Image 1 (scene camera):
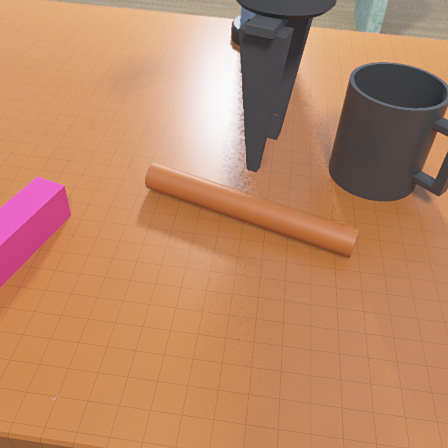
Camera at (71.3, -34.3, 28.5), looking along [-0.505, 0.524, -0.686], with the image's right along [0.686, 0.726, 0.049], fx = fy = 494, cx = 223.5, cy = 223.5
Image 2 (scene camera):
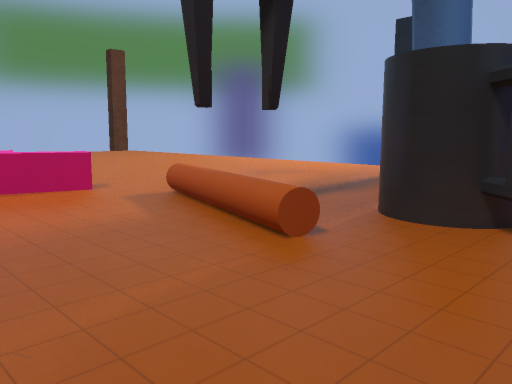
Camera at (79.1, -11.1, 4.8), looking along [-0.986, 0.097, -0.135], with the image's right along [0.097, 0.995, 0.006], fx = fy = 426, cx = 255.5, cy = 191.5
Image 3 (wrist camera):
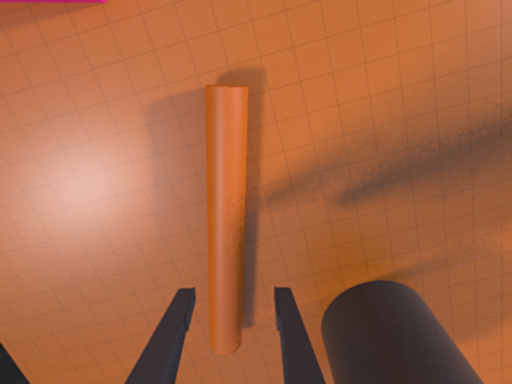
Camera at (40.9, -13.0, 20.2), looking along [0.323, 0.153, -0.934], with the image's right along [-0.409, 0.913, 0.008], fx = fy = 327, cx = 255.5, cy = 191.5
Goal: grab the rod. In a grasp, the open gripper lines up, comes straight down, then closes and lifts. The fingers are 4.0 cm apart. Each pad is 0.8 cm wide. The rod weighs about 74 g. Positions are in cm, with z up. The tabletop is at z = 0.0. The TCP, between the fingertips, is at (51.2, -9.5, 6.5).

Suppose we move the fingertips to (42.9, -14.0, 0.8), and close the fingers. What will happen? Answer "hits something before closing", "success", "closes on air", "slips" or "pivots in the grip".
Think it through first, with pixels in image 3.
Open fingertips: (188, 94) and (259, 93)
Their height above the table: 0.8 cm
Way in: clear.
The fingers overlap it by 1.6 cm from their tips.
Width at the pads: 2.3 cm
Once gripped, the pads press on it head-on.
Weight: about 74 g
Center of mass: (225, 233), 8.8 cm horizontally from the middle of where it's gripped
The pads can hold that.
Answer: success

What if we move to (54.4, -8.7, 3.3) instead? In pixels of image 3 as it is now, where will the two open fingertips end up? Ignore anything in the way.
(197, 302) and (260, 301)

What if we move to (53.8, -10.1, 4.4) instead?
(176, 300) and (244, 300)
